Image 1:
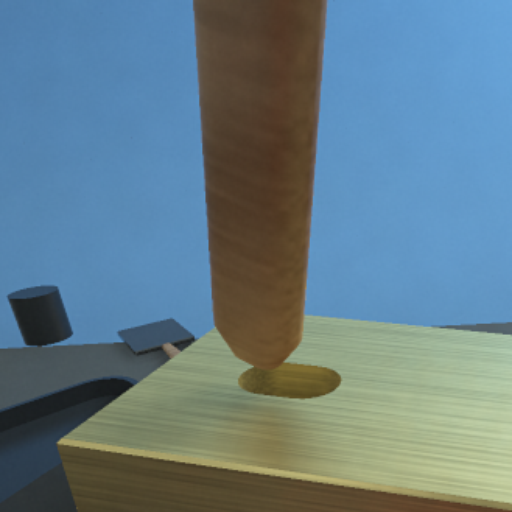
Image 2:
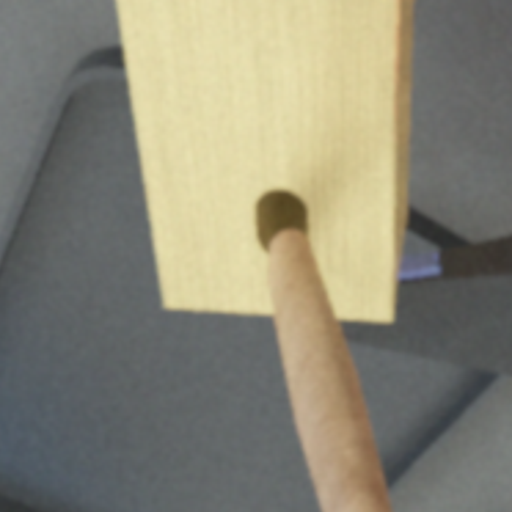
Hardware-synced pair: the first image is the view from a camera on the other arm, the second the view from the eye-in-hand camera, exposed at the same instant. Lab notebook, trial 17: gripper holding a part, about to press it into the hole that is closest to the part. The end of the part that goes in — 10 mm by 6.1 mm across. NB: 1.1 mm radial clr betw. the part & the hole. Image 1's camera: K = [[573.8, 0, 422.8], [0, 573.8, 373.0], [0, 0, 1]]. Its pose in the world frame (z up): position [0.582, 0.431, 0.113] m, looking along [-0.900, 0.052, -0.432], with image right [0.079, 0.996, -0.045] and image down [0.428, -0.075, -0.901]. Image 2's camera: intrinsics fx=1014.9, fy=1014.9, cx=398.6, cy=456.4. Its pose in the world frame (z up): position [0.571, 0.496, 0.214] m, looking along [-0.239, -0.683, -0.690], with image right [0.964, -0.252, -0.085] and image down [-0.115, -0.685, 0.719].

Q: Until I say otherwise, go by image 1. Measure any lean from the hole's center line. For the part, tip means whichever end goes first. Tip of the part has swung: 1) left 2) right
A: 1
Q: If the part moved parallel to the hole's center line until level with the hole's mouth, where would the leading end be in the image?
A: [261, 380]
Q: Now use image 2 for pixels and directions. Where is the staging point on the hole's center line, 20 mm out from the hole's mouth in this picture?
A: [258, 297]
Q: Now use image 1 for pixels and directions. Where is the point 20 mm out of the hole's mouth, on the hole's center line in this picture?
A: [274, 204]
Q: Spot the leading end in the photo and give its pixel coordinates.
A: [258, 354]
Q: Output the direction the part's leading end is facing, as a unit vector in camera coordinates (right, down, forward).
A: [-0.20, 0.71, 0.68]
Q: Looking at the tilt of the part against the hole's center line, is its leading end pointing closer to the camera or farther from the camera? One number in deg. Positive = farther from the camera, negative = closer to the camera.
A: +19
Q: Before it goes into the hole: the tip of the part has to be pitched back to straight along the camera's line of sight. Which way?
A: Toward the lens
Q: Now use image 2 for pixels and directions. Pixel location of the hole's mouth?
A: [282, 225]
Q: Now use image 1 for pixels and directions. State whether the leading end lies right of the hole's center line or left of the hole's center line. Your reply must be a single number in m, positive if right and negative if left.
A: -0.0032
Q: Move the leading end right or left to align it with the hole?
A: right
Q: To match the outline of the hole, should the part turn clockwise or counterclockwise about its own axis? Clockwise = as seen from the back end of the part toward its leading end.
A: counterclockwise
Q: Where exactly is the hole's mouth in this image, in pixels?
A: [290, 379]
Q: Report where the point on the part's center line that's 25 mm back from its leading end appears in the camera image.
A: [259, 136]
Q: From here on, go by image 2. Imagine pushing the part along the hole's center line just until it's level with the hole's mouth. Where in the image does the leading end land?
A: [290, 243]
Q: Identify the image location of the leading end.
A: [286, 254]
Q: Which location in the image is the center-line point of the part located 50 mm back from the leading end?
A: [325, 395]
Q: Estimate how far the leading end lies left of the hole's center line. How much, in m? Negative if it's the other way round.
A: -0.0020
